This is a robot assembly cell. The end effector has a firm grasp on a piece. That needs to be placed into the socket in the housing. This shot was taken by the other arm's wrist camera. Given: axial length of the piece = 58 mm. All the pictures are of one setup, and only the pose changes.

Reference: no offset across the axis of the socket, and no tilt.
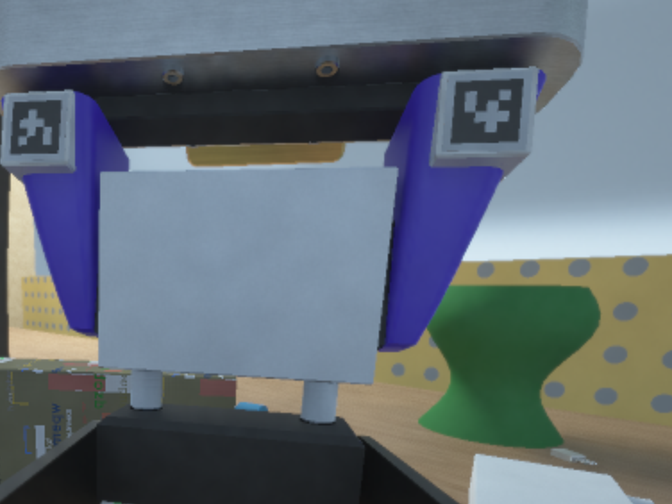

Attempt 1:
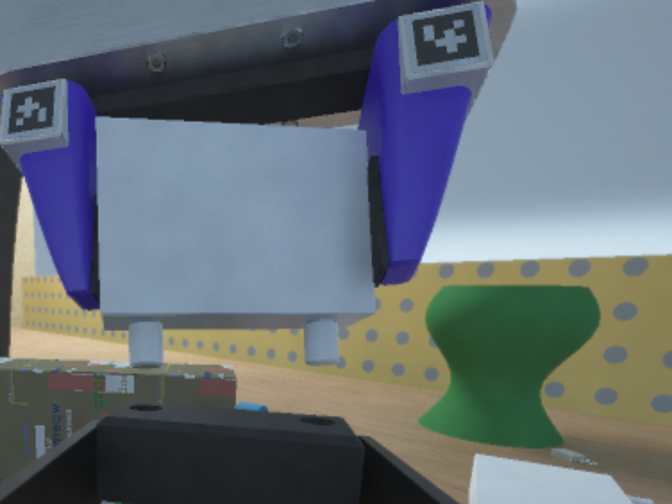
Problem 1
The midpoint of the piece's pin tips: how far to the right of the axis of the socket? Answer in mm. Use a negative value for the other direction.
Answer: 1.1
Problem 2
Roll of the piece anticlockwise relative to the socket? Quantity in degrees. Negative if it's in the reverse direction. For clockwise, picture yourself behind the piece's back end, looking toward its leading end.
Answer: 18
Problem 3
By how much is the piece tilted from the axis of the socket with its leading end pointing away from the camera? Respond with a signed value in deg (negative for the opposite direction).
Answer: -13
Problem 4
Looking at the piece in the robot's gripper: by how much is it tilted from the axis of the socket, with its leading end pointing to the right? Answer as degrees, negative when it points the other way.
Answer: 6
